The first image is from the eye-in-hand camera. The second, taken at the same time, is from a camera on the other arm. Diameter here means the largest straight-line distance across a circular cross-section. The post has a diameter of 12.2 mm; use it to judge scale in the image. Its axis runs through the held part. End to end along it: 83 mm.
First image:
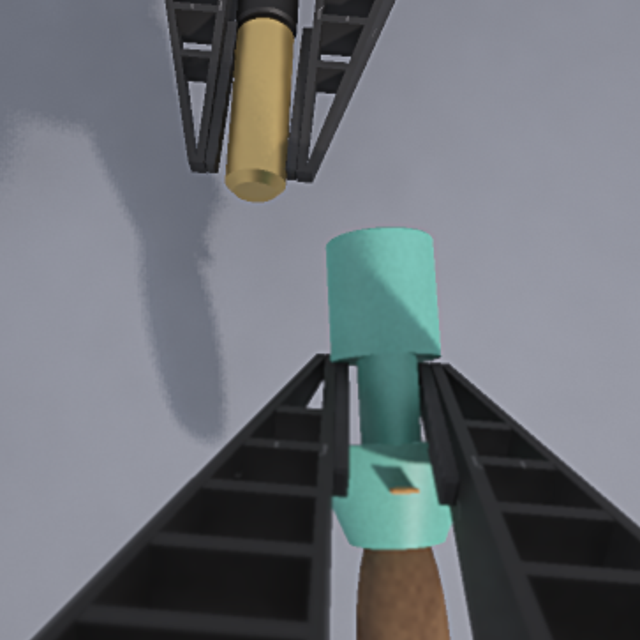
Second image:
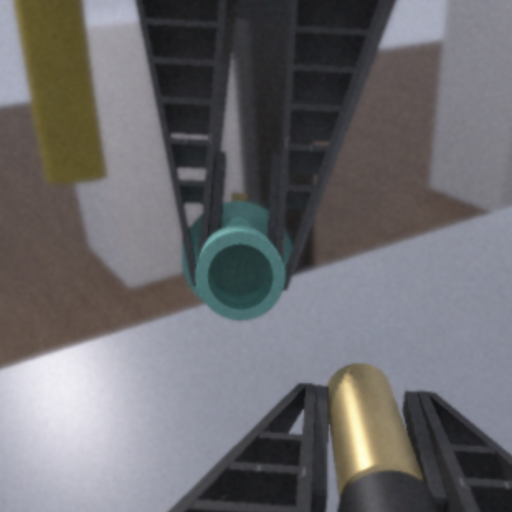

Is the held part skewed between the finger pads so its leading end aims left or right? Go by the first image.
left
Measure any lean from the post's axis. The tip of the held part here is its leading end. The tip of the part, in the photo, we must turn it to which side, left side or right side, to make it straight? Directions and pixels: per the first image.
right
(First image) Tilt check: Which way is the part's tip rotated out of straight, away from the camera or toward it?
The tip is rotated 8° toward the camera.
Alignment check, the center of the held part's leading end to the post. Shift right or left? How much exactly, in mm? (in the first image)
left, 22.9 mm
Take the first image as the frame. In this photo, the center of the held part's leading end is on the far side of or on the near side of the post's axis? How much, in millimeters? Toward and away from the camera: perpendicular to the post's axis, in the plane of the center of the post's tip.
near side, 16.3 mm
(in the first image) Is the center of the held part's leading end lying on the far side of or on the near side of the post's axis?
near side
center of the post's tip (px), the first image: [254, 192]
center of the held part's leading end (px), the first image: [378, 242]
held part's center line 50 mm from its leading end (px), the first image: [397, 551]
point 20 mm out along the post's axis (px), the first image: [248, 287]
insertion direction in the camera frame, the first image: [0.04, -0.96, 0.29]
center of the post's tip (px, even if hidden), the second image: [357, 389]
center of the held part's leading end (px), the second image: [240, 277]
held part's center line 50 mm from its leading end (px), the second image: [236, 252]
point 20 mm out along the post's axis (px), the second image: [348, 349]
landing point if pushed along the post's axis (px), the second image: [234, 302]
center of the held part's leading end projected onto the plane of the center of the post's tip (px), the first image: [379, 154]
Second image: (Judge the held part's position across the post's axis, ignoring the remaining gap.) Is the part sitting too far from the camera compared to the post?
No
